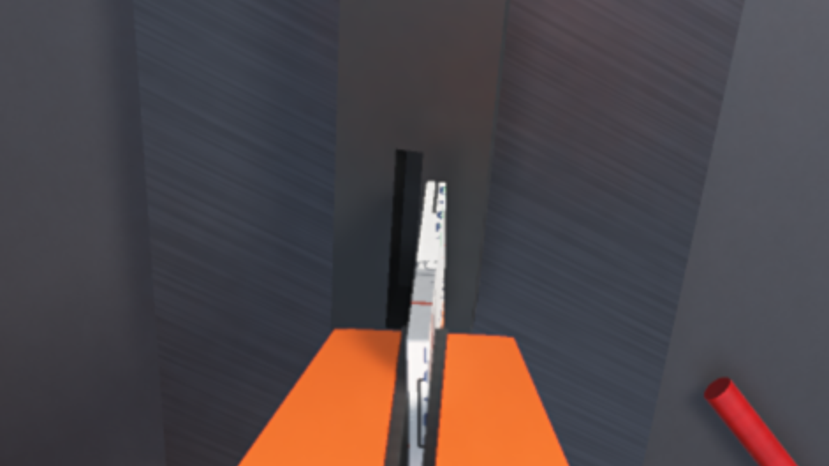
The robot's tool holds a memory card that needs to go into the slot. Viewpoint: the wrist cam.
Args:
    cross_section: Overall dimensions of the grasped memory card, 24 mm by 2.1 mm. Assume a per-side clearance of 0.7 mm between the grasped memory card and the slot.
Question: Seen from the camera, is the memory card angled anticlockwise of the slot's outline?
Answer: Yes

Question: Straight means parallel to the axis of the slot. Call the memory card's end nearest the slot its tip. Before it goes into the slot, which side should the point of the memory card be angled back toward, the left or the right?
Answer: It should be angled back toward the right.

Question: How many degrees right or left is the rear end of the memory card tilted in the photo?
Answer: 4° right.

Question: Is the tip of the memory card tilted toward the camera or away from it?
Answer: toward

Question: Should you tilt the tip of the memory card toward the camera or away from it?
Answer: away

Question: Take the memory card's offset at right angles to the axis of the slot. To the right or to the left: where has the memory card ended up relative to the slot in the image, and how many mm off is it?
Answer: To the right, 5 mm
